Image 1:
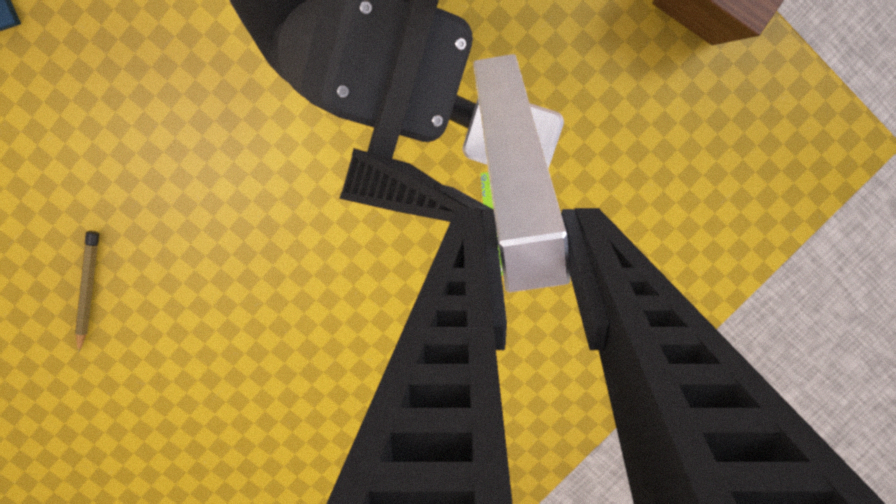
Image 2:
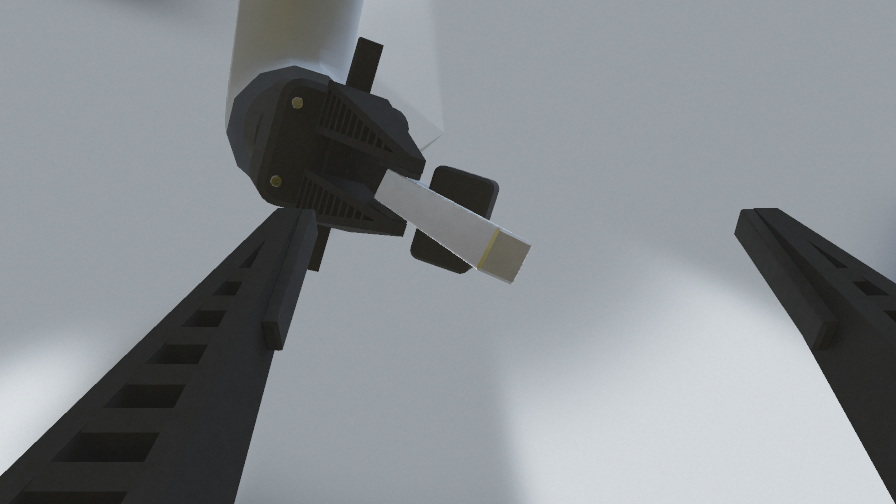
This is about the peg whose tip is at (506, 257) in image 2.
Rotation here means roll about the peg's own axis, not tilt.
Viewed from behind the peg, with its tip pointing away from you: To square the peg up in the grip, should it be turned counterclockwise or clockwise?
clockwise
